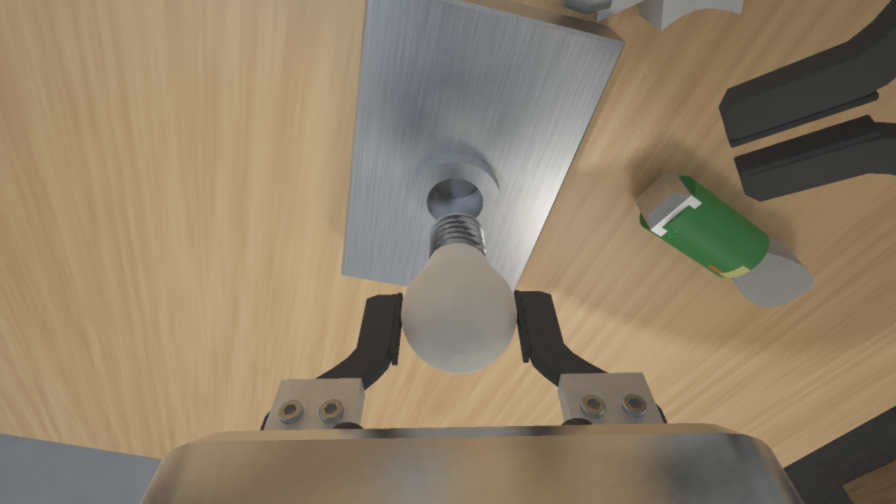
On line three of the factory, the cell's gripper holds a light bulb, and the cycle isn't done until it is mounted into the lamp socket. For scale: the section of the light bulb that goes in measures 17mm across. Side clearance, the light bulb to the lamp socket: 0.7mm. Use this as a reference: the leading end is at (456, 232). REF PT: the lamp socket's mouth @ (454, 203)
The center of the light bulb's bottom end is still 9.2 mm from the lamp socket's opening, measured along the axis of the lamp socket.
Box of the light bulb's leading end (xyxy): [432, 212, 480, 251]
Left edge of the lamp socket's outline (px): (426, 202)
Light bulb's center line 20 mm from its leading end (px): (457, 273)
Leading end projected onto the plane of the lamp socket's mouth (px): (457, 216)

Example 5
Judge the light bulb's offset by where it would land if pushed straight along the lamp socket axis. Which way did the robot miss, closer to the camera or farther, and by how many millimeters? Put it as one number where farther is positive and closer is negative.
+5.1 mm

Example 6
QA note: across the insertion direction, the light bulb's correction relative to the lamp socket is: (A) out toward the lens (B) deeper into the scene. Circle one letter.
A

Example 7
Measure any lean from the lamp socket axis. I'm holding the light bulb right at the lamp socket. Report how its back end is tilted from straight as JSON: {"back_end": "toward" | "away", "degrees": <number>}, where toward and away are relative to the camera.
{"back_end": "toward", "degrees": 2}
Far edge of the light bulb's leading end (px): (456, 251)

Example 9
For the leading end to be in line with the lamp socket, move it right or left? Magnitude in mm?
0.8 mm left

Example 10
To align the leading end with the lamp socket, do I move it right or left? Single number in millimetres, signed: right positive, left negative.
-0.8
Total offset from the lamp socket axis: 5.1 mm
